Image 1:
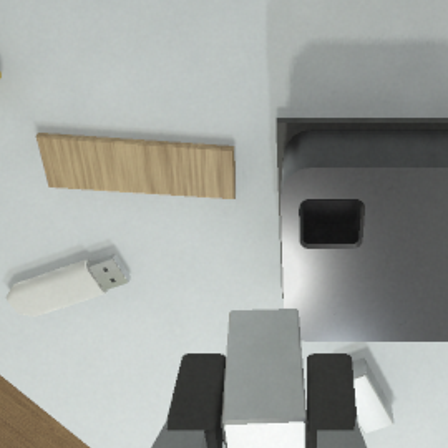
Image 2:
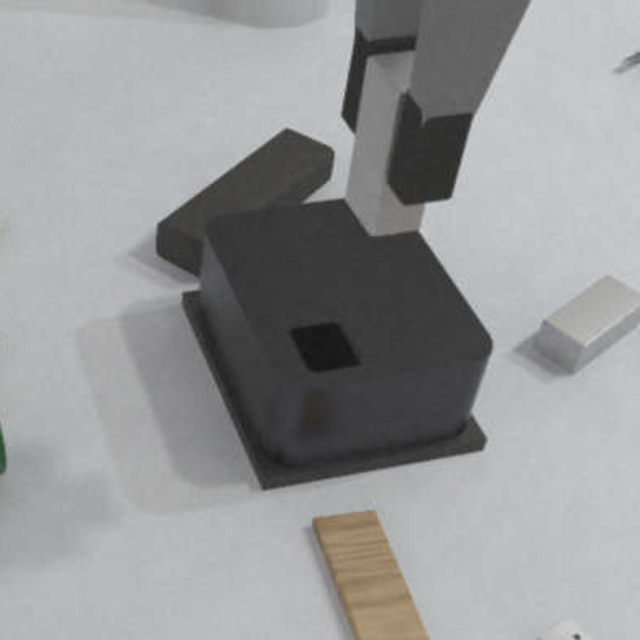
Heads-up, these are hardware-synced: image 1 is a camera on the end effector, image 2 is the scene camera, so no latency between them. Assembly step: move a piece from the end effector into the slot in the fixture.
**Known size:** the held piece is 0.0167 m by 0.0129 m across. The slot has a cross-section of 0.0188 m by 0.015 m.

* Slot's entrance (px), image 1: (331, 224)
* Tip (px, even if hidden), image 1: (265, 329)
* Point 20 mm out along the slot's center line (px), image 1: (333, 256)
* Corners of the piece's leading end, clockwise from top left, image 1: (231, 311), (295, 309), (296, 346), (236, 349)
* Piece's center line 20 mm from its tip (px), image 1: (265, 383)
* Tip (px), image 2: (381, 215)
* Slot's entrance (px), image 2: (325, 344)
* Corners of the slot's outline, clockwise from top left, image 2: (288, 326), (337, 318), (362, 362), (312, 370)
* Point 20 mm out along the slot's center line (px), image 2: (336, 290)
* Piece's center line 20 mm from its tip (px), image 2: (395, 141)
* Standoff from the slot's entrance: 59 mm
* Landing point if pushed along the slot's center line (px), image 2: (341, 390)
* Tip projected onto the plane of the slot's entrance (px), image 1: (274, 218)
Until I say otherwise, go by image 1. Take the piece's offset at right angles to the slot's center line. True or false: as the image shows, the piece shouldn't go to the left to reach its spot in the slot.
True
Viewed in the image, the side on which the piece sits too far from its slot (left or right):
Left
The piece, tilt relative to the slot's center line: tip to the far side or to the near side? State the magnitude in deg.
0°
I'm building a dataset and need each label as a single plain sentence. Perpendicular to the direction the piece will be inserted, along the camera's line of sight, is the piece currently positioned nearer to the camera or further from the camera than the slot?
It is positioned nearer to the camera.
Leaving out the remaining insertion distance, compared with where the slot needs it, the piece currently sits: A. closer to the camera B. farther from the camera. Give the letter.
A
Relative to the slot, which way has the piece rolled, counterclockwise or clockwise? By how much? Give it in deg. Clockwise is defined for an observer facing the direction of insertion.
0°
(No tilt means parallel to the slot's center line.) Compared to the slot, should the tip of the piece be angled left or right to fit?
Right.
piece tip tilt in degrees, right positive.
-3
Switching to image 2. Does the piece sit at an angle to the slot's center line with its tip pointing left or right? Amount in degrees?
2° right
